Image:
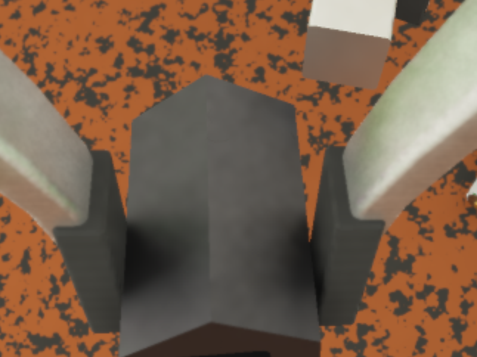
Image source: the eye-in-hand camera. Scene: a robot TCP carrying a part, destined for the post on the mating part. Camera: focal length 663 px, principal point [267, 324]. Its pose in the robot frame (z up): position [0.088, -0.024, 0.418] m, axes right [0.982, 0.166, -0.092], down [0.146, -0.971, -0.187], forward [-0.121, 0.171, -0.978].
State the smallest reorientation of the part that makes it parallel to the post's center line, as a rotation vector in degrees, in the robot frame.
[13, -1, -14]

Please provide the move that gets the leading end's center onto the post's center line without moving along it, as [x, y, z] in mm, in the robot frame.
[19.6, 1.0, 10.5]

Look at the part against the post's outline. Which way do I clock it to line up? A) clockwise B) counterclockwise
A

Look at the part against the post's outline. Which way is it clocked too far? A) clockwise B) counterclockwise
B

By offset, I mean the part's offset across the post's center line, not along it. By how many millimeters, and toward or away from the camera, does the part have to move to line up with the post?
13.9 mm toward the camera.

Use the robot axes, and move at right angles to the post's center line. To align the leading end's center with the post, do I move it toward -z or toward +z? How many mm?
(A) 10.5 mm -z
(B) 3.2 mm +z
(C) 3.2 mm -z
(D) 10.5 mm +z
D

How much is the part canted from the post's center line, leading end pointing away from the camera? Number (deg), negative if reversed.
15

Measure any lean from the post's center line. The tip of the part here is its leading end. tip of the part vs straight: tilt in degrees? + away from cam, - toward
+15°

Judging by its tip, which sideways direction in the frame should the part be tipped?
Right
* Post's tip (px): [343, 59]
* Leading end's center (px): [219, 145]
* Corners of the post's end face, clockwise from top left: [307, 24], [391, 38], [376, 90], [301, 77]
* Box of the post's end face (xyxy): [301, 24, 391, 90]
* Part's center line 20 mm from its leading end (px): [222, 238]
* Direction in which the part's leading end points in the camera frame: [-0.06, -0.87, 0.49]
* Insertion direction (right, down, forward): [0.18, -0.95, 0.26]
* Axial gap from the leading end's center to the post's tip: 11.6 mm
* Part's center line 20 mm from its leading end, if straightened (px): [195, 251]
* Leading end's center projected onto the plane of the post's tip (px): [231, 87]
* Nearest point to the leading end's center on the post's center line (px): [332, 122]
